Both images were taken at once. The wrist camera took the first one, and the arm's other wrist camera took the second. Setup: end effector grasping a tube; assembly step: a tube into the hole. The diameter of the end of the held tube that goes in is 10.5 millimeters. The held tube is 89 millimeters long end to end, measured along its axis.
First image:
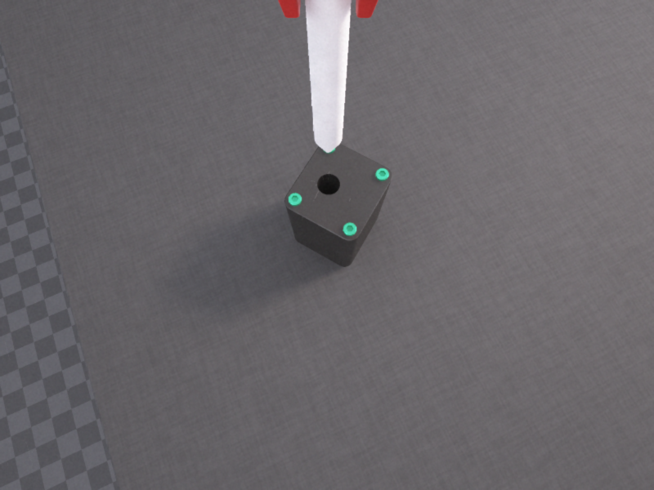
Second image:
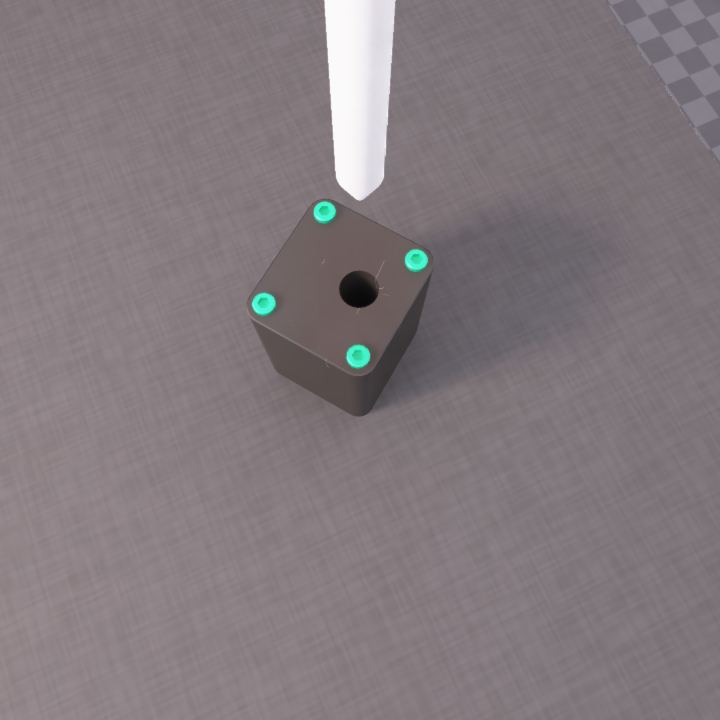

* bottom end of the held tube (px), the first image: (328, 149)
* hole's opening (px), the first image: (328, 184)
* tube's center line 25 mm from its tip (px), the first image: (328, 110)
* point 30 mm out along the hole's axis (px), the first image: (328, 154)
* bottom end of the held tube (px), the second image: (359, 195)
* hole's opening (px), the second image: (359, 289)
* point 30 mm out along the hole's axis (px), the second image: (358, 243)
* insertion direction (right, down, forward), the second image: [0.00, 0.28, 0.96]
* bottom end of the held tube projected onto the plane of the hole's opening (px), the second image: (359, 272)
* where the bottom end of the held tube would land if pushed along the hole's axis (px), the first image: (328, 193)
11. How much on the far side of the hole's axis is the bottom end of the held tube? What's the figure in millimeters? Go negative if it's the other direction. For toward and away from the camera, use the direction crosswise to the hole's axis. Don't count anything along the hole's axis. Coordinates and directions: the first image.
-5.4
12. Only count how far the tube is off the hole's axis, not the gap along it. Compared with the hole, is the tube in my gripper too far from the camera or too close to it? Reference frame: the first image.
It's too close to the camera.
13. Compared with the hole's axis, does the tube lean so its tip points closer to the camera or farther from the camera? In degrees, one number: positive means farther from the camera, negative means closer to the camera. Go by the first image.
0
